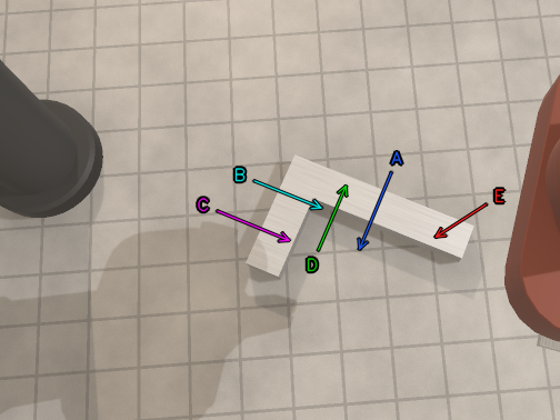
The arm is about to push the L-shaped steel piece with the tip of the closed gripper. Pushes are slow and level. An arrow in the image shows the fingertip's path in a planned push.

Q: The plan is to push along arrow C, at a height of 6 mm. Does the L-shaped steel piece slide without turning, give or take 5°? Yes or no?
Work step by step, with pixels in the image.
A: The push goes from [217, 210] to [288, 240].
In the image, it goes mostly right.
The center of mass is at [347, 215].
The push's line passes below the center of mass.
Pushing right, below the center of mass, turns it counterclockwise.
Answer: No
